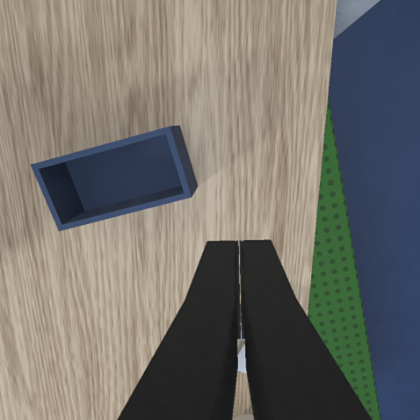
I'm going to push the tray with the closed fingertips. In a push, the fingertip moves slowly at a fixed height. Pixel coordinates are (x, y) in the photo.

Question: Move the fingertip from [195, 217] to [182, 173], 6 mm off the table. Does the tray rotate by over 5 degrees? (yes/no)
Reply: yes
